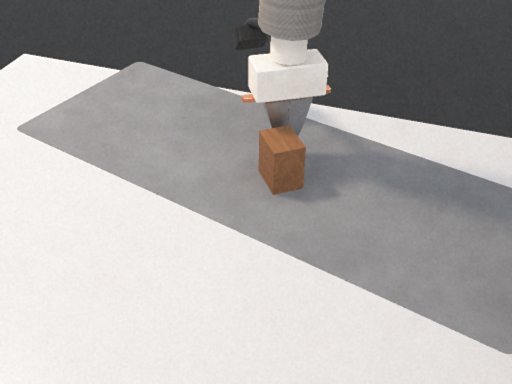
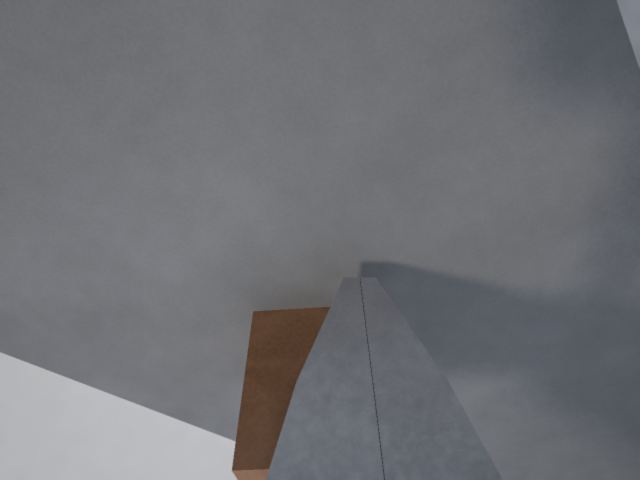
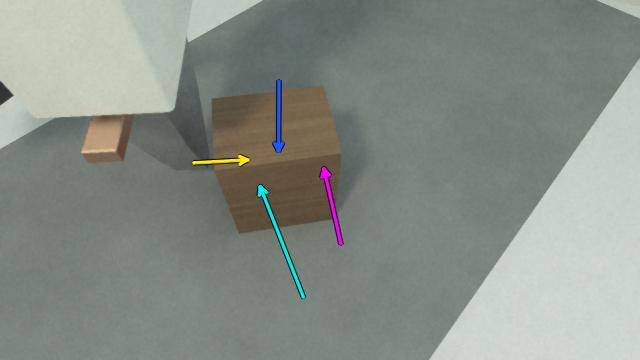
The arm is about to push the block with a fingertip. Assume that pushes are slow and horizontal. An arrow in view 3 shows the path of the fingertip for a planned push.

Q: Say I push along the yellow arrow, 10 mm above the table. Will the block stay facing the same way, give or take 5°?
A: No.
